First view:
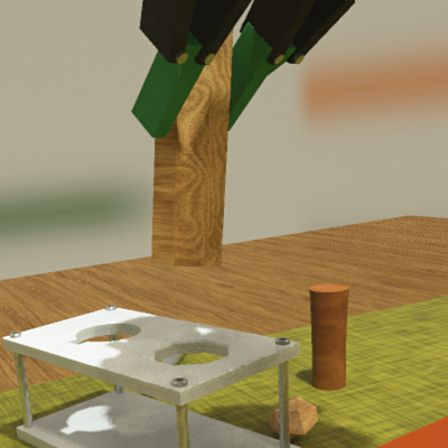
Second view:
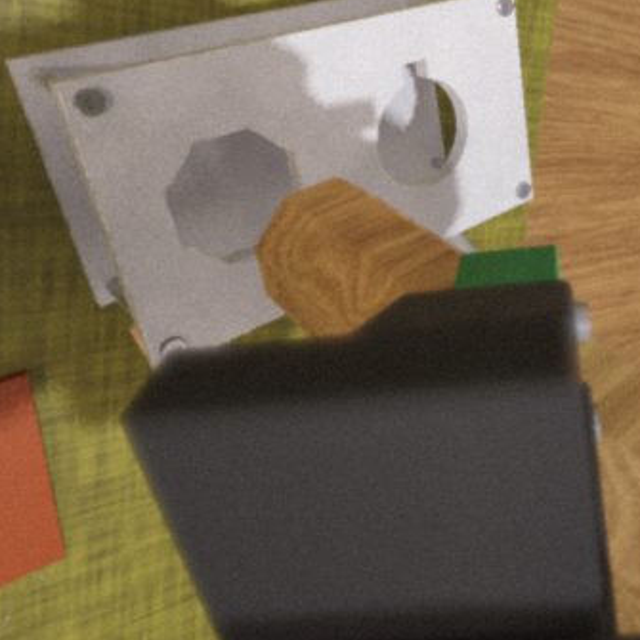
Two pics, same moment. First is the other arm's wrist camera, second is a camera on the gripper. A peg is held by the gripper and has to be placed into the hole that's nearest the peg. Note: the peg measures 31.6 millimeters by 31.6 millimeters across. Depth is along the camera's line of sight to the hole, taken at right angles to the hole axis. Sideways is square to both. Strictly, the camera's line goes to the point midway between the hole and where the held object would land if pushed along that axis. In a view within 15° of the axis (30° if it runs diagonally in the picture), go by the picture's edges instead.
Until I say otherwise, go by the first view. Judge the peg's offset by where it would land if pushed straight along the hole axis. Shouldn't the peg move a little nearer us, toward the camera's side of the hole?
Yes
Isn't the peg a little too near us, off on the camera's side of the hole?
No
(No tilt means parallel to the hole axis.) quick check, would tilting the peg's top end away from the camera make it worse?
yes
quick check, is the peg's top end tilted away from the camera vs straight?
yes
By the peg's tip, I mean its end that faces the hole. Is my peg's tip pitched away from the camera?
No.
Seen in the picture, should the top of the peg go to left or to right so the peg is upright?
left
